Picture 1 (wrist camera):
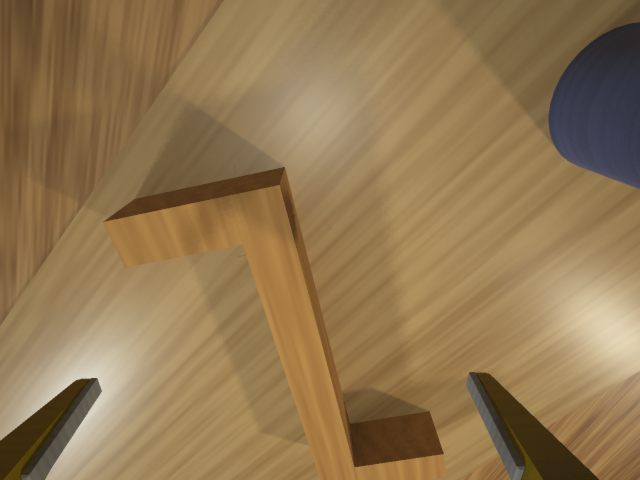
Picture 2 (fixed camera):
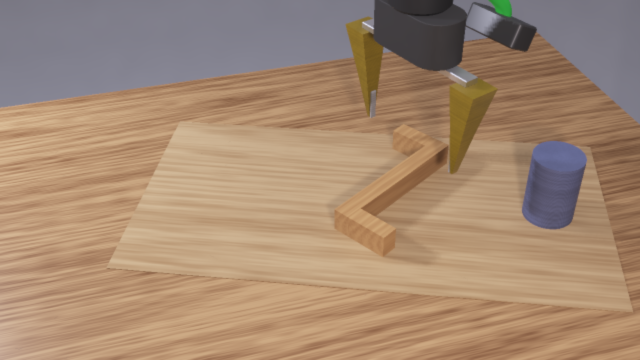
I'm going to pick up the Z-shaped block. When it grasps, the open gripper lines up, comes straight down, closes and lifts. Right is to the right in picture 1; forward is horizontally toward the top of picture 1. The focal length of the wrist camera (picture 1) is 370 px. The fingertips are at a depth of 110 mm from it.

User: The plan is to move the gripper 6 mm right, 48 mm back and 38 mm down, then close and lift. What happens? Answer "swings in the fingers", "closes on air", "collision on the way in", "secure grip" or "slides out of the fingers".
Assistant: secure grip

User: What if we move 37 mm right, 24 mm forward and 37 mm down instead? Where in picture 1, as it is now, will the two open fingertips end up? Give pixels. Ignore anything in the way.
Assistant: [241, 254] and [541, 250]

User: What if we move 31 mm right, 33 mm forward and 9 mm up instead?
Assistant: [176, 308] and [629, 302]

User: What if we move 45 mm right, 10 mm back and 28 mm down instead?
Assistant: [266, 343] and [553, 339]

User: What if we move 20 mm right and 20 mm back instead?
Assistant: [178, 430] and [516, 425]

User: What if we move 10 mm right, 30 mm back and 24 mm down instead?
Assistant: [178, 391] and [456, 387]

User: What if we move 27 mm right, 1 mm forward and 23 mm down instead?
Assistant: [211, 330] and [519, 326]

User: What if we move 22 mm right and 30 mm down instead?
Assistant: [203, 321] and [496, 316]
